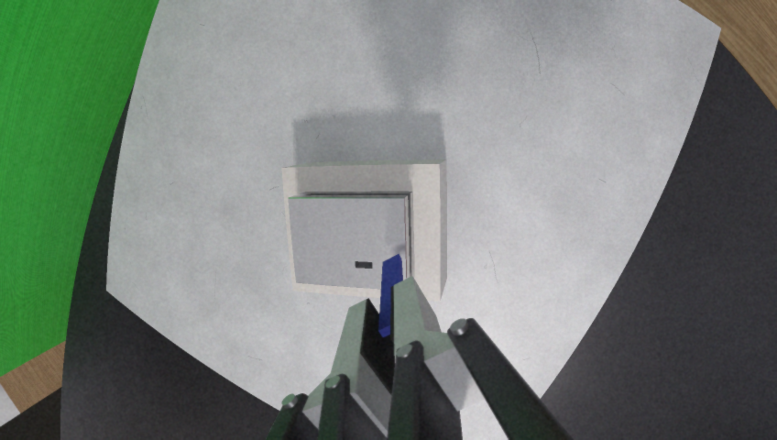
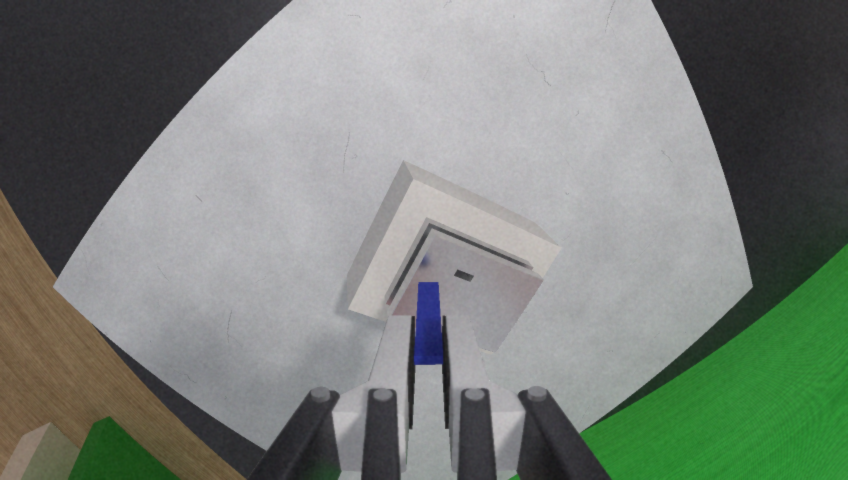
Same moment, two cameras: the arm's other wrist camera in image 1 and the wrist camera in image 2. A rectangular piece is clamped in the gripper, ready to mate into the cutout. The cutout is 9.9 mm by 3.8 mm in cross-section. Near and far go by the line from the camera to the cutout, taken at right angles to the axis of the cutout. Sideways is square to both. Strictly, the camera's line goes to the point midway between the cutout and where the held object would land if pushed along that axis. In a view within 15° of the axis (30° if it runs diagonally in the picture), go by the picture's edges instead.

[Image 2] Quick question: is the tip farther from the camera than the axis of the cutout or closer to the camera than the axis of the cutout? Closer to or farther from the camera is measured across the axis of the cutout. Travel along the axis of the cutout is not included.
closer
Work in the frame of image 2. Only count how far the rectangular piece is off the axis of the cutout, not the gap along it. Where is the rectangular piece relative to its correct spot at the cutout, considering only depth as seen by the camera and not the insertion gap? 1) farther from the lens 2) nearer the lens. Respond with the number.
2
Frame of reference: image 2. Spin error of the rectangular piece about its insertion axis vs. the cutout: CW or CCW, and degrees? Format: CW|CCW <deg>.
CCW 27
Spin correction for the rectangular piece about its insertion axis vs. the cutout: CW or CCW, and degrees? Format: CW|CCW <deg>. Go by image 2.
CW 27
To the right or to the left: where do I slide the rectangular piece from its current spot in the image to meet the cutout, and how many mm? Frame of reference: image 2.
To the right, 17.4 mm
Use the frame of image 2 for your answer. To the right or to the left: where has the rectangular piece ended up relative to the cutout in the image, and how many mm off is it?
To the left, 17.4 mm
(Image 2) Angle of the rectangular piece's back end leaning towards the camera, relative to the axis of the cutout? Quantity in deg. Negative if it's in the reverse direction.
12
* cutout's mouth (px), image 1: (363, 265)
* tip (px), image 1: (392, 260)
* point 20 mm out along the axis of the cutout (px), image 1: (351, 277)
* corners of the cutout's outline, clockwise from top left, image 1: (354, 261), (372, 262), (372, 268), (355, 267)
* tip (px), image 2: (428, 285)
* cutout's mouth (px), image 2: (463, 275)
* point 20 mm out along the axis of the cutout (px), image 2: (474, 296)
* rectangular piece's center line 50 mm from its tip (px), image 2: (428, 336)
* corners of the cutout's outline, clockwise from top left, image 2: (457, 269), (474, 275), (470, 282), (453, 275)
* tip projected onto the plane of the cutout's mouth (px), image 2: (424, 274)
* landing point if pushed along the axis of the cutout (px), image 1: (396, 254)
